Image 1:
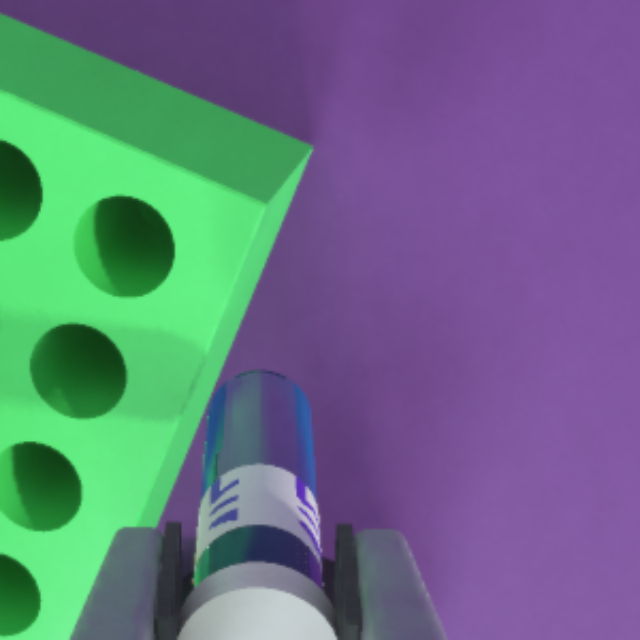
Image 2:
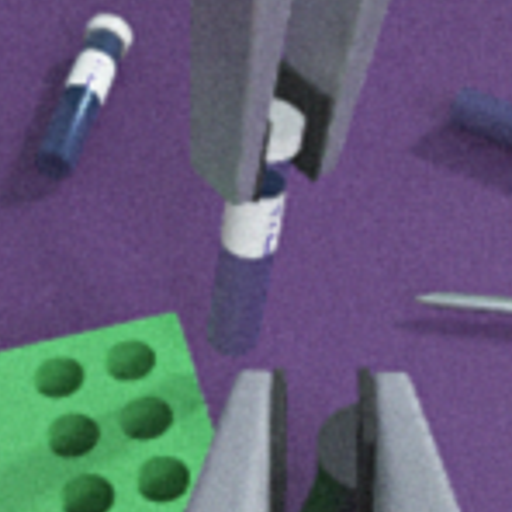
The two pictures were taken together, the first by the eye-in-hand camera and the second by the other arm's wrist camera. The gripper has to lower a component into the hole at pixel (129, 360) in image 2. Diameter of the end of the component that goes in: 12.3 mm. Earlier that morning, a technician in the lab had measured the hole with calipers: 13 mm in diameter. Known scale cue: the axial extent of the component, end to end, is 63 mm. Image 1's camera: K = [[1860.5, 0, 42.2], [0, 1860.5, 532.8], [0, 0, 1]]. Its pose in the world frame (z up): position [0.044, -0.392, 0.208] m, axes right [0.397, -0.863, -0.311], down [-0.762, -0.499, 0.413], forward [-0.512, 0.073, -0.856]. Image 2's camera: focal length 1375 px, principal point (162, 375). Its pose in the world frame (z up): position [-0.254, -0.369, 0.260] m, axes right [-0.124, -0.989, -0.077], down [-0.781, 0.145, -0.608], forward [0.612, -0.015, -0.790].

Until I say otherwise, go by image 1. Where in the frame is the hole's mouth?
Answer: (123, 247)

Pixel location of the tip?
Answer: (259, 416)

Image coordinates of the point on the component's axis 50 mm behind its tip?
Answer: (257, 600)

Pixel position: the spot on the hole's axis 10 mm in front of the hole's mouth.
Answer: (100, 271)

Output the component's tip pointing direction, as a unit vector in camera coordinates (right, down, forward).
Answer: [0.11, -0.41, 0.91]

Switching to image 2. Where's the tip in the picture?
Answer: (231, 340)

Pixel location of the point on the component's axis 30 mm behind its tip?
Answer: (248, 241)

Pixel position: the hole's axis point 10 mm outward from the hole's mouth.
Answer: (126, 334)

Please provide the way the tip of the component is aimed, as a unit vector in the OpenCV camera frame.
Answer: [-0.08, 0.71, 0.70]

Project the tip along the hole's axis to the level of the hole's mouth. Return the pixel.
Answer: (233, 365)

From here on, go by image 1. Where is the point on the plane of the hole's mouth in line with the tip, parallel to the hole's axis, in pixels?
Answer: (276, 387)

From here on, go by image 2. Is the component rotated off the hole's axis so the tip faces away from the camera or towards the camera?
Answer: towards

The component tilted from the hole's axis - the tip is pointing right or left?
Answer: left

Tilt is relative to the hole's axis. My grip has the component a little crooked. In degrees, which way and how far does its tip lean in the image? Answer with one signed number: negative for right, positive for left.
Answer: 10°

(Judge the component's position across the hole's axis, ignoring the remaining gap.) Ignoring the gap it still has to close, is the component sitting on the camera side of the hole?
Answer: Yes

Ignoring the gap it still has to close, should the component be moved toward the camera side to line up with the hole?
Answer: No
